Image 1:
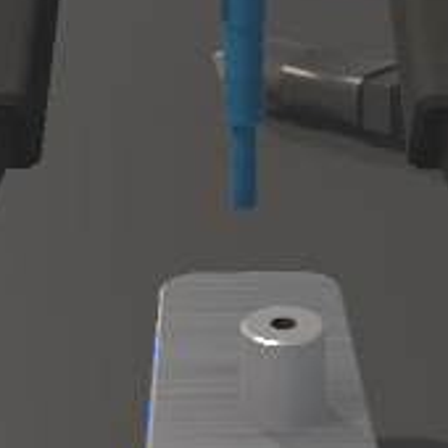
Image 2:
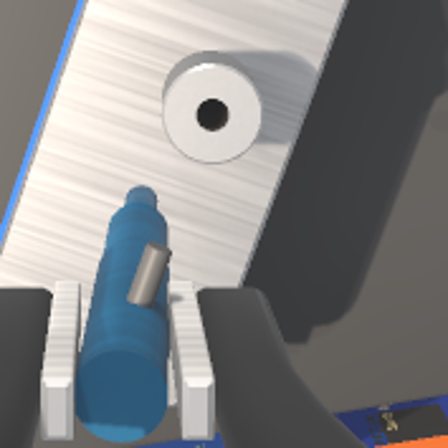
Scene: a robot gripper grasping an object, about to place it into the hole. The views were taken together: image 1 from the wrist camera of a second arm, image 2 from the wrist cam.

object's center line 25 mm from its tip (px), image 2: [134, 266]
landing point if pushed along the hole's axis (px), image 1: [245, 349]
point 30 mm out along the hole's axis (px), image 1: [283, 137]
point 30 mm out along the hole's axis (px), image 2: [222, 164]
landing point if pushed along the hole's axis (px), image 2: [145, 159]
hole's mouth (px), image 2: [212, 115]
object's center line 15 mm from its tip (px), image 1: [244, 107]
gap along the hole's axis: 22.3 mm
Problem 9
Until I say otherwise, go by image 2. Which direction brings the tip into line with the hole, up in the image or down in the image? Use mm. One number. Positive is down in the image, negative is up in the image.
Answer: -5.9
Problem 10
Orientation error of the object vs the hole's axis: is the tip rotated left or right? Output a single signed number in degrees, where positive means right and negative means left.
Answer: 0
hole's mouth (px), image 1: [283, 323]
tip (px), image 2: [141, 200]
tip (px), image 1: [244, 205]
